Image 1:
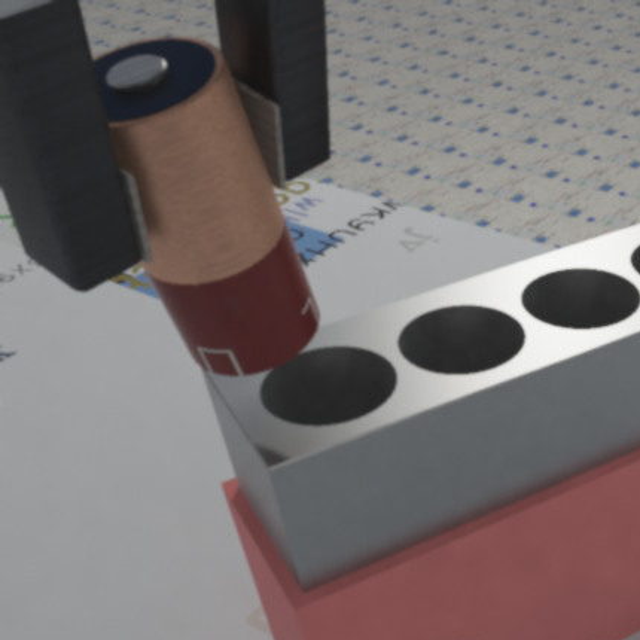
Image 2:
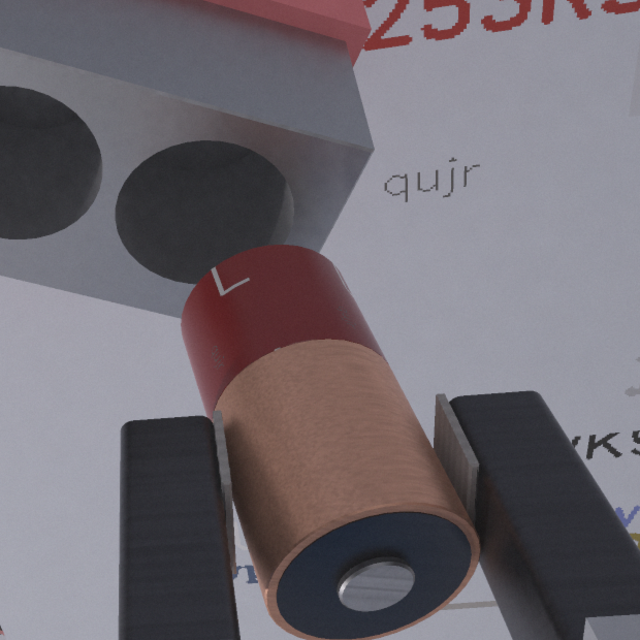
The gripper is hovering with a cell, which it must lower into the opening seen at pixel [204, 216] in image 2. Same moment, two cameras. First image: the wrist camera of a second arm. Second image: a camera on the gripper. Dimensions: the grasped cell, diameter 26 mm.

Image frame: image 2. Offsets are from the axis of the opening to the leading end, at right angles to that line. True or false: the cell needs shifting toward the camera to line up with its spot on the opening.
True

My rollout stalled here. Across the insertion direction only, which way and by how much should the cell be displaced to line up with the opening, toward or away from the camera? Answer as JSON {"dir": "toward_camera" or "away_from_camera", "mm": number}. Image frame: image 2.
{"dir": "toward_camera", "mm": 9}

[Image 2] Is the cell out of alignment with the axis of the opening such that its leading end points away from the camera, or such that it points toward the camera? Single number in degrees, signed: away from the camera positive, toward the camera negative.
1

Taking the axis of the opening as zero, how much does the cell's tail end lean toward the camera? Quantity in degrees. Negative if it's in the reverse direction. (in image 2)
1

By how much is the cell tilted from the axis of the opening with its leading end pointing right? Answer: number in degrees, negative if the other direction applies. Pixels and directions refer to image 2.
-11

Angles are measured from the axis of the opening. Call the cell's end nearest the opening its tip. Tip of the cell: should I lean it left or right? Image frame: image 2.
Right.

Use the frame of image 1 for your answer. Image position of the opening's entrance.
(329, 384)

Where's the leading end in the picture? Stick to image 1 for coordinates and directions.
(255, 330)

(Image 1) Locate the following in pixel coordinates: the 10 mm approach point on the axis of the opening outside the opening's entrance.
(320, 342)

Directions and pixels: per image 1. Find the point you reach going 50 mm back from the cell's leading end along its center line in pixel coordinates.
(139, 78)

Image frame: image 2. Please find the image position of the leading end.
(263, 312)

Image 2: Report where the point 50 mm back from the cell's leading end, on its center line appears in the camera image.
(374, 579)

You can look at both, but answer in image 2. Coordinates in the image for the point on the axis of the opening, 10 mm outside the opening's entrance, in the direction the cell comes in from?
(205, 255)

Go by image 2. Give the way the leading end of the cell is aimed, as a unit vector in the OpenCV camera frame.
[-0.15, -0.62, 0.77]

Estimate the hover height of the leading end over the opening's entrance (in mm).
14 mm

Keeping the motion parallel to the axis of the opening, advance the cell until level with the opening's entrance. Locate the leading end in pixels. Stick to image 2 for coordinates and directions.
(257, 255)

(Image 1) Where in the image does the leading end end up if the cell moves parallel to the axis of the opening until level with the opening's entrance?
(270, 389)

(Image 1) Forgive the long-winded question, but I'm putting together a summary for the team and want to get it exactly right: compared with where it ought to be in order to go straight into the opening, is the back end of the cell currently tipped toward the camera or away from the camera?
Toward

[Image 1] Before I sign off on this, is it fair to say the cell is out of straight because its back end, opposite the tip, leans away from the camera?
No
